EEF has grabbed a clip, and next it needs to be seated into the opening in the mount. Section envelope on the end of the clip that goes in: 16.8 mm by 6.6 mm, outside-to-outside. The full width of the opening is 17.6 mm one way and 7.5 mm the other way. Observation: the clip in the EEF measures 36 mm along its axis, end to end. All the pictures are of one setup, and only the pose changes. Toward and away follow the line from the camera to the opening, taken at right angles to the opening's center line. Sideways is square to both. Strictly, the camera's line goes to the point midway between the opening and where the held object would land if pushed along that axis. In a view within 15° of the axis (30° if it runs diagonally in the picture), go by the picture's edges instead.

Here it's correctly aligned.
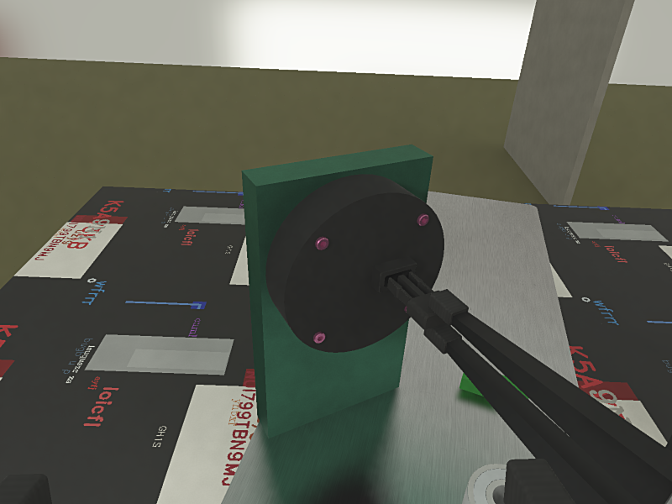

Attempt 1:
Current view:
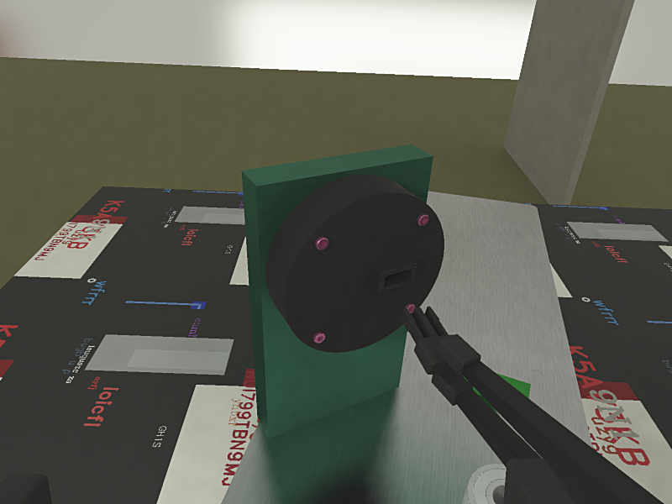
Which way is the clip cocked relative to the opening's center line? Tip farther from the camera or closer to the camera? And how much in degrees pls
farther, 2°
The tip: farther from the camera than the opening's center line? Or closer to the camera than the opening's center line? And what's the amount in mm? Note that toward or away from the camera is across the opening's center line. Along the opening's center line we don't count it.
0 mm
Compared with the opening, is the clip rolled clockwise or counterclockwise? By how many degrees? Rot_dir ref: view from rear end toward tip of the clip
clockwise, 5°
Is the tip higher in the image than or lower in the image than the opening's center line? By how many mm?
lower, 7 mm
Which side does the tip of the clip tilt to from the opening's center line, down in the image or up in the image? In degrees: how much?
up, 12°
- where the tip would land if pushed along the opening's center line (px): (389, 286)
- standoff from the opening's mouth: 24 mm

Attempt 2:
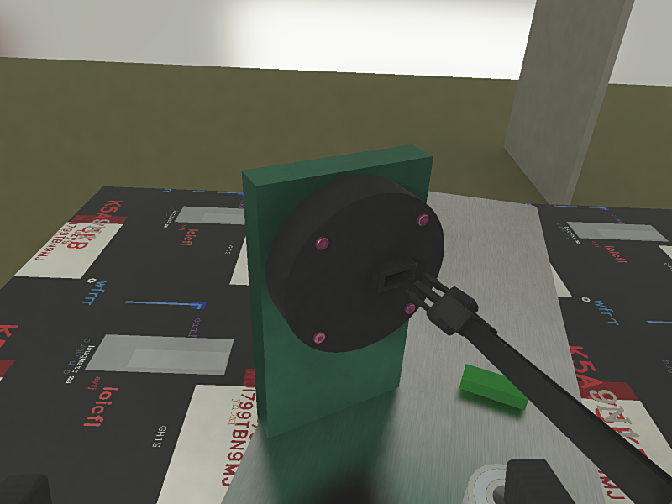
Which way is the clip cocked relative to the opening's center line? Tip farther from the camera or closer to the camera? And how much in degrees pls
farther, 4°
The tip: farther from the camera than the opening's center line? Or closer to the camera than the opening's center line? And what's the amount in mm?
farther, 4 mm
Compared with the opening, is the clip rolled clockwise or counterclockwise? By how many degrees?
counterclockwise, 31°
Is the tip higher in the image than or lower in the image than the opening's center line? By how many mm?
higher, 4 mm
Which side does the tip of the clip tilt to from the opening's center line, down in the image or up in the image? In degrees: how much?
down, 4°
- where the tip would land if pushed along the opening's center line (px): (407, 275)
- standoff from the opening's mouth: 10 mm

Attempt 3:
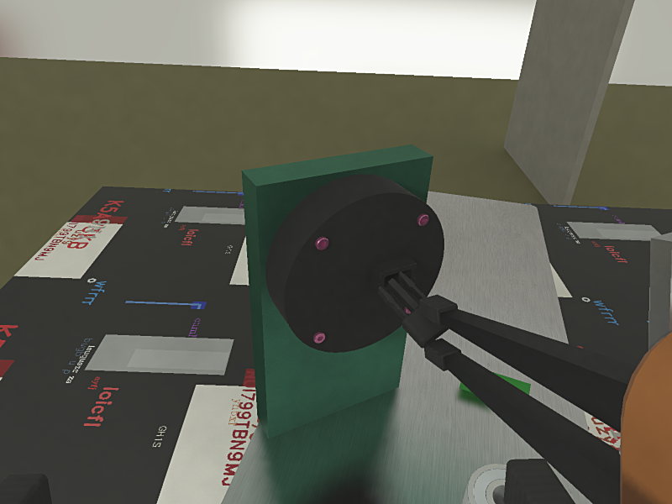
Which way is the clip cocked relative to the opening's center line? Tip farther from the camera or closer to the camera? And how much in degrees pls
closer, 19°
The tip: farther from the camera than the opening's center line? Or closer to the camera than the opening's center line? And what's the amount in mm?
closer, 14 mm
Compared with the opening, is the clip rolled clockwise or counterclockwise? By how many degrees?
counterclockwise, 20°
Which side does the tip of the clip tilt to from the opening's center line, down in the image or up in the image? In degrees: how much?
up, 3°
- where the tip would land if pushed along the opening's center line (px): (379, 272)
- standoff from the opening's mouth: 10 mm

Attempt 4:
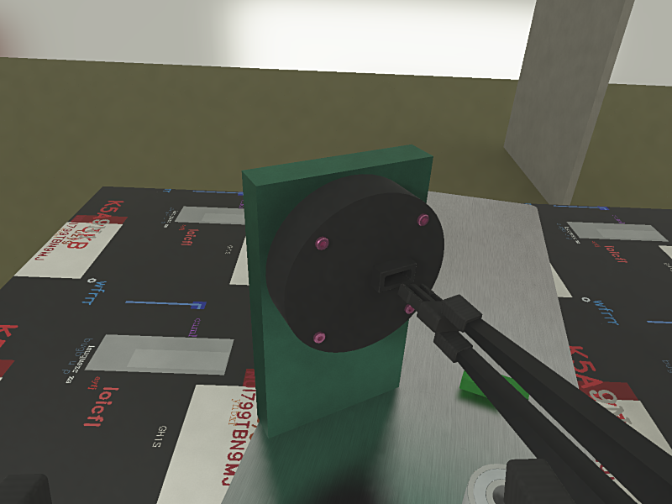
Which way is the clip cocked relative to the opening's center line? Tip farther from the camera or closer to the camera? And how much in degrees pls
farther, 5°
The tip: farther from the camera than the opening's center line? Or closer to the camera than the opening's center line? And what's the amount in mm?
farther, 5 mm
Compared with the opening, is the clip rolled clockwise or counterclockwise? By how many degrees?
clockwise, 15°
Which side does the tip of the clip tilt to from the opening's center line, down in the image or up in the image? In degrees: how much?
down, 2°
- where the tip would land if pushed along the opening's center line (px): (402, 281)
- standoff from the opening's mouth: 8 mm

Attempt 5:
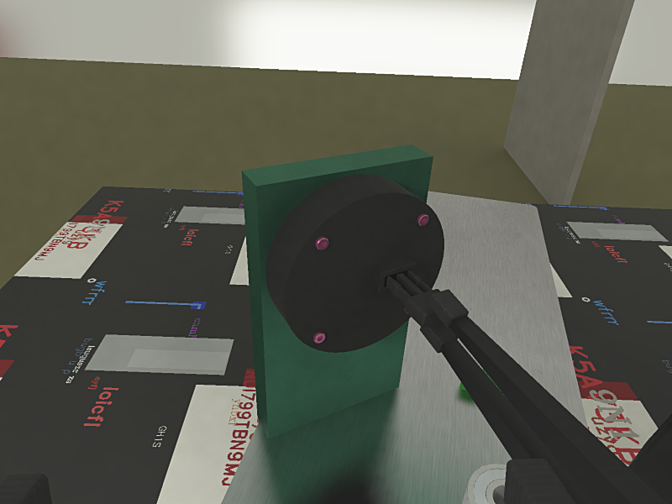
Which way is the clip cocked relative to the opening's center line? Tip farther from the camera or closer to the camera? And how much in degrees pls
0°
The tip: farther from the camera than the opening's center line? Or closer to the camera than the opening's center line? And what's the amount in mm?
0 mm
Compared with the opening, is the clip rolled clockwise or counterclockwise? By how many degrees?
0°
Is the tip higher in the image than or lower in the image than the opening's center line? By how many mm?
0 mm
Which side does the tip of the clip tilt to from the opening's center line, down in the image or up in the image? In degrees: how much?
0°
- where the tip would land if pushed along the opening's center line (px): (398, 278)
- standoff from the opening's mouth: 0 mm

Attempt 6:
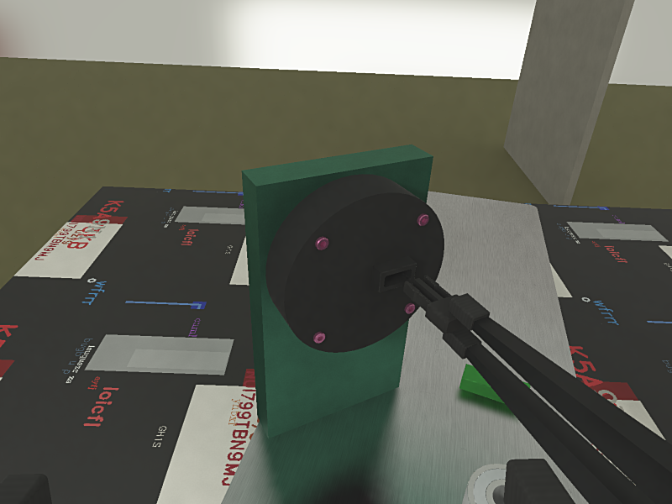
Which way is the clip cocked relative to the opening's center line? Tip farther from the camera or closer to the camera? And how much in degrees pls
closer, 3°
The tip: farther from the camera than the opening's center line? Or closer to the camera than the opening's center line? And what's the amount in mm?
farther, 4 mm
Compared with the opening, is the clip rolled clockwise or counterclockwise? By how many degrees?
clockwise, 2°
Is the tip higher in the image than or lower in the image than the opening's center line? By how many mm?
higher, 4 mm
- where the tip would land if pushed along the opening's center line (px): (406, 275)
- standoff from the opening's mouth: 8 mm

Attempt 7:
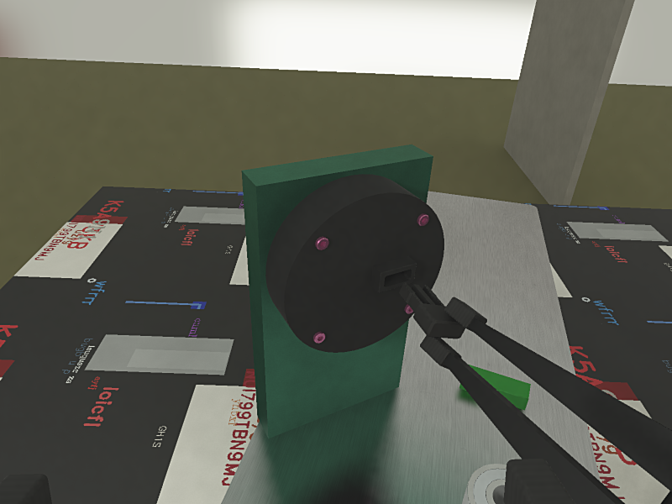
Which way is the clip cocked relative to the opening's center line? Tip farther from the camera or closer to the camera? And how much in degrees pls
farther, 8°
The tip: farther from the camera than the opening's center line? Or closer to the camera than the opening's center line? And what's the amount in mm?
farther, 1 mm
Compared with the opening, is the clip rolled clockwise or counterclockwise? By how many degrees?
clockwise, 18°
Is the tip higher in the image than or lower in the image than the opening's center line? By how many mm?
higher, 1 mm
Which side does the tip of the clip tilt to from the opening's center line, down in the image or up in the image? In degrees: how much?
up, 5°
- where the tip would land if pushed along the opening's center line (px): (400, 277)
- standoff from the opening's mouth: 12 mm
